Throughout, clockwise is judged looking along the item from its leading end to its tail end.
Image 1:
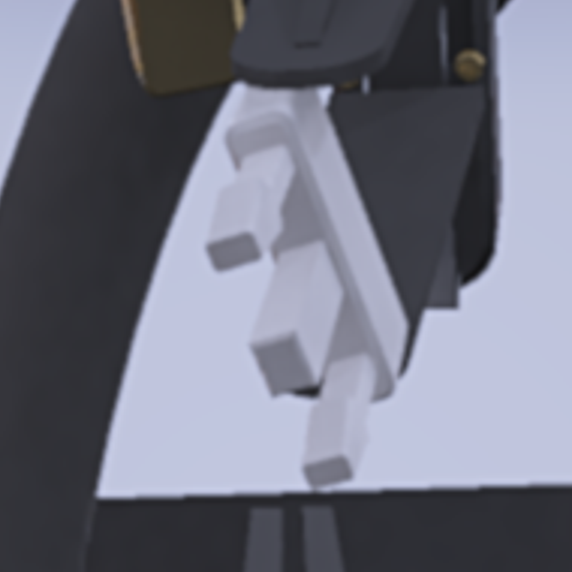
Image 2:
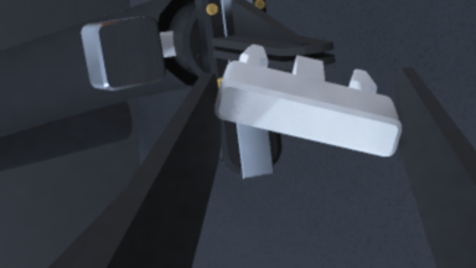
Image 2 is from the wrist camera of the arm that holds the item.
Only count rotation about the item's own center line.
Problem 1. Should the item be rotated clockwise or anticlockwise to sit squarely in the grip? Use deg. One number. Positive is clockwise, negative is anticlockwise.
16
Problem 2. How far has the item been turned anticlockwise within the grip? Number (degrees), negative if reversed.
16
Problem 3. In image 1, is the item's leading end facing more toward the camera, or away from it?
Toward
